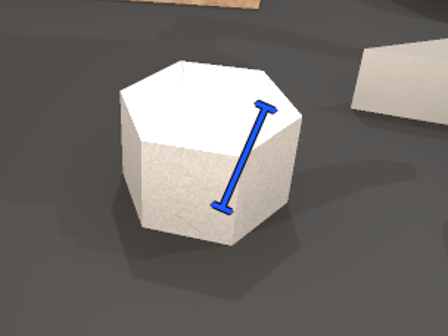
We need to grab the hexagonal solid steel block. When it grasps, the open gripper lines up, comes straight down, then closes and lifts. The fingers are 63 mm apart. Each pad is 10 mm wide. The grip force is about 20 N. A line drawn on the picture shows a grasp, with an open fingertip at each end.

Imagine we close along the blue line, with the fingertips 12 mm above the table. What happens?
A finger hits the hexagonal solid steel block on the way in.
